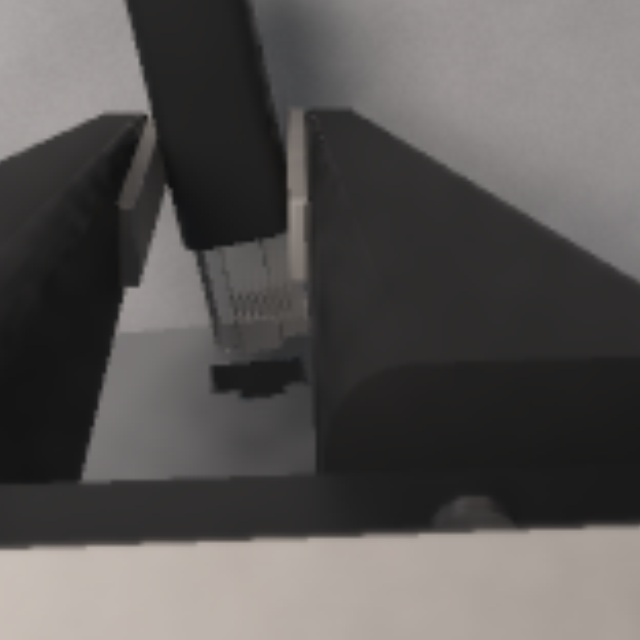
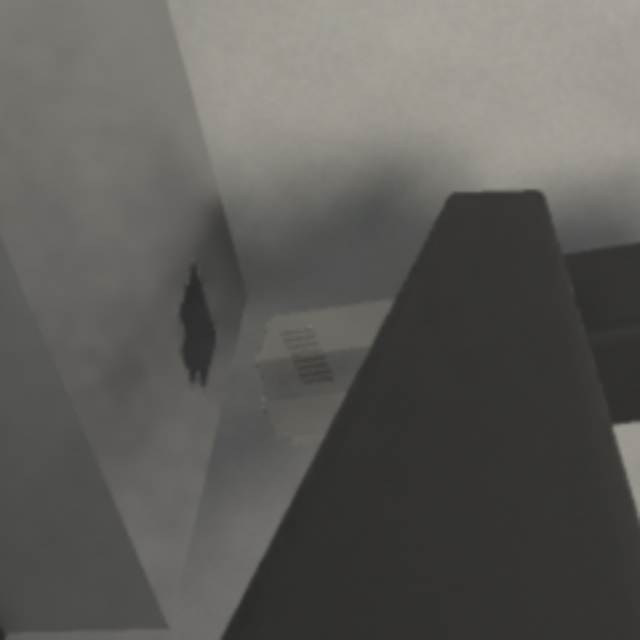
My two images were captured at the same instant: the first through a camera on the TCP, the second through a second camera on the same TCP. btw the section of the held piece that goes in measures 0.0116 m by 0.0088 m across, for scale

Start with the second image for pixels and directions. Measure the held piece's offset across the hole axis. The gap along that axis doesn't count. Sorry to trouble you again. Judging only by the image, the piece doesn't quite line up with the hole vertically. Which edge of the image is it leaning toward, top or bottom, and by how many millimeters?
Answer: Bottom, 6.0 mm
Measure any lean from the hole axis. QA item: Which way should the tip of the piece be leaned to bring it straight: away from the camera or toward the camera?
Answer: The tip should be leaned 9° toward the camera.
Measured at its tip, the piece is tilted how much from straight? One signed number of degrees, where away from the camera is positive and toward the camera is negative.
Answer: +9°
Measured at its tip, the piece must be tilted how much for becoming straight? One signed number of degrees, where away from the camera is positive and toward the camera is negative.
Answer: -9°
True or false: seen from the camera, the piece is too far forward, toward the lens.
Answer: True
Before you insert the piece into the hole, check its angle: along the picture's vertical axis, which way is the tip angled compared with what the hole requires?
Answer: Down
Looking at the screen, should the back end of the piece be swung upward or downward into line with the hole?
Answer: downward
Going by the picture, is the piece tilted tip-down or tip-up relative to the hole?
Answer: tip-down
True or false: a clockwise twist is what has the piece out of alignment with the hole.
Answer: True
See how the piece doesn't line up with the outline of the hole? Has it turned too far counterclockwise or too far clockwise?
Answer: clockwise
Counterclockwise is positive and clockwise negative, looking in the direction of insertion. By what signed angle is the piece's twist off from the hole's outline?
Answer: -8°
